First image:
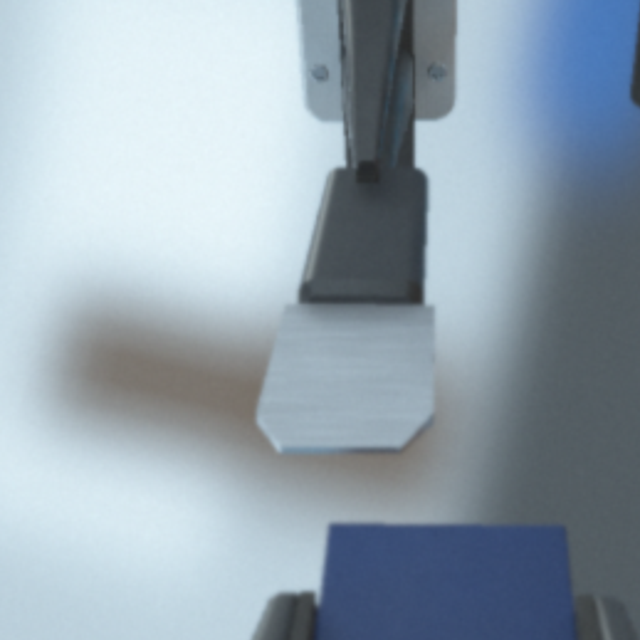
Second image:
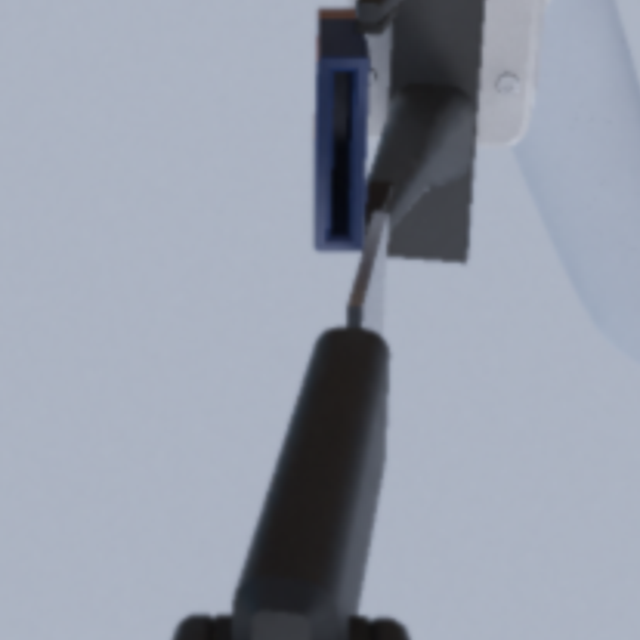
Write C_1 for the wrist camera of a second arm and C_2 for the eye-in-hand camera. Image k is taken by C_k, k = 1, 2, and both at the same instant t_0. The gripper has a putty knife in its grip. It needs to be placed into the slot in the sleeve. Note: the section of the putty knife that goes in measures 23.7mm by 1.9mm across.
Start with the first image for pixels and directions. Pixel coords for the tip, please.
(340,450)
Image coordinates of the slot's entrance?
(446,543)
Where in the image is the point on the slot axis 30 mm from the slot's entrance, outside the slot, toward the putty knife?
(448,395)
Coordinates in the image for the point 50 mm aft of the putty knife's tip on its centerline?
(363,285)
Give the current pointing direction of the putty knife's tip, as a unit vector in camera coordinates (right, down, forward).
[-0.02, 0.52, -0.85]
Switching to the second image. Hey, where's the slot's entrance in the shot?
(341,157)
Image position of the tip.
(382,273)
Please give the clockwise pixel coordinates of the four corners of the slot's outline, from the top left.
(334,72), (353,72), (348,237), (329,237)
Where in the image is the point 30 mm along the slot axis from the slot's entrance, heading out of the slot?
(346,226)
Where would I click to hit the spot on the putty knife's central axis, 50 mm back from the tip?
(343,434)
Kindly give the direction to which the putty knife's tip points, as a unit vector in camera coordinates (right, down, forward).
[0.16, -0.43, 0.89]
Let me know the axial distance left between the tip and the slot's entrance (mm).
10.6 mm
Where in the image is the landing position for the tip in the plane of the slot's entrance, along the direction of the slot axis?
(379,247)
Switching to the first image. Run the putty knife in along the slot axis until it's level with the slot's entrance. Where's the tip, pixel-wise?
(333,506)
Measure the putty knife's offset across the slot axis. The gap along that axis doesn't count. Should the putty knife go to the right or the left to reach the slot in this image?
The right
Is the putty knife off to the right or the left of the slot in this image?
The left
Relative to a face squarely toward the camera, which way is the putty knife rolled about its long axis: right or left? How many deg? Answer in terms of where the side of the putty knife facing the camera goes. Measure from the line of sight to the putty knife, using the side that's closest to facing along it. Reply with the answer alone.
left, 9°
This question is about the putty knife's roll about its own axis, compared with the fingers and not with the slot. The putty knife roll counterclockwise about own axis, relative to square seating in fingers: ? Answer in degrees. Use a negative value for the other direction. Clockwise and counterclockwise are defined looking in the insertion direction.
0
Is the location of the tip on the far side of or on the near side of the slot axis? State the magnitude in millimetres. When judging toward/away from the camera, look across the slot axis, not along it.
near side, 5.0 mm
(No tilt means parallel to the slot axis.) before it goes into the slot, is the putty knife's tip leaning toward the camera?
yes
